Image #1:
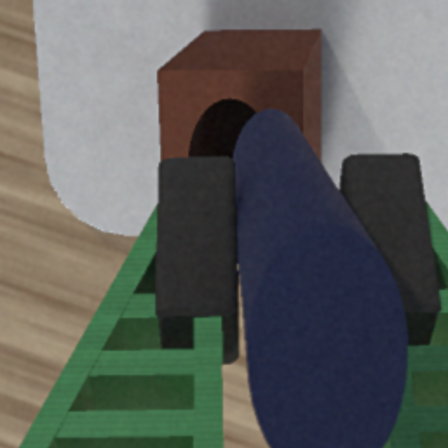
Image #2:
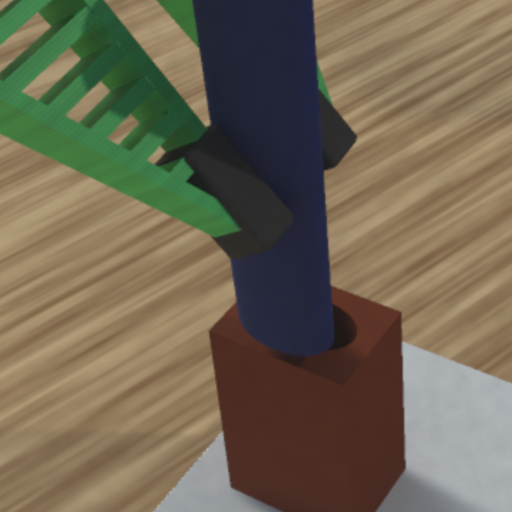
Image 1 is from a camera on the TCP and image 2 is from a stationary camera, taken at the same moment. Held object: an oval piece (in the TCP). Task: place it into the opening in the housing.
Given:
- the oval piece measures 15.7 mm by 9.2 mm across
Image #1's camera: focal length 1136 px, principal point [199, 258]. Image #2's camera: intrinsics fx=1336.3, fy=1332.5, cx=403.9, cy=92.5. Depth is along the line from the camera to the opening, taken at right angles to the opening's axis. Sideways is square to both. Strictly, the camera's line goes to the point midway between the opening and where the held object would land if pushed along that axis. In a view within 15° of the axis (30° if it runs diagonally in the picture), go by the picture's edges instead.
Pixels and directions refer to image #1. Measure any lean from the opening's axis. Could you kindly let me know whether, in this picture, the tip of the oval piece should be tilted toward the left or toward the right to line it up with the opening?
The tip should be tilted toward the right.
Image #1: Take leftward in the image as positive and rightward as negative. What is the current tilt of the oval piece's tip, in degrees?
5°
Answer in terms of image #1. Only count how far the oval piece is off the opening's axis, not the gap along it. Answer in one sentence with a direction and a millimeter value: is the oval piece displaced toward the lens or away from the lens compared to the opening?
It is displaced 2.3 mm toward the lens.
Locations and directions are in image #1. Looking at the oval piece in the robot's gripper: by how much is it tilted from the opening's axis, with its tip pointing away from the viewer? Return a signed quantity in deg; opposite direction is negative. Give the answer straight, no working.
+9
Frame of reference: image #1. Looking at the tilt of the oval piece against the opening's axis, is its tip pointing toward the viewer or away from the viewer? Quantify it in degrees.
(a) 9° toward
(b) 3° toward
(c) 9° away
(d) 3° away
c
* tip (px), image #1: [271, 176]
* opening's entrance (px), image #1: [231, 168]
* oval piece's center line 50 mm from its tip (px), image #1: [302, 279]
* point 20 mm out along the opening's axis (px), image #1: [205, 216]
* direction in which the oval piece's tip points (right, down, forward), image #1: [0.02, -0.22, 0.98]
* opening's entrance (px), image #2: [305, 321]
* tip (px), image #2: [285, 324]
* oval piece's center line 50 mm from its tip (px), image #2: [260, 82]
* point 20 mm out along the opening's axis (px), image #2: [297, 220]
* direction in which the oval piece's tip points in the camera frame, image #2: [0.00, 0.71, 0.70]
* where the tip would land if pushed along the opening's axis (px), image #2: [287, 343]
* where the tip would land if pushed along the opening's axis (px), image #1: [274, 168]
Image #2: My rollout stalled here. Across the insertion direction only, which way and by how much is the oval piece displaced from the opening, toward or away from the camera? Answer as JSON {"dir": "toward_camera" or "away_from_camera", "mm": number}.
{"dir": "toward_camera", "mm": 4.2}
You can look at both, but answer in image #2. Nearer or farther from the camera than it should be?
nearer
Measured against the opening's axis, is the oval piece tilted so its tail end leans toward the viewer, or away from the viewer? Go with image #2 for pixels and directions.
toward
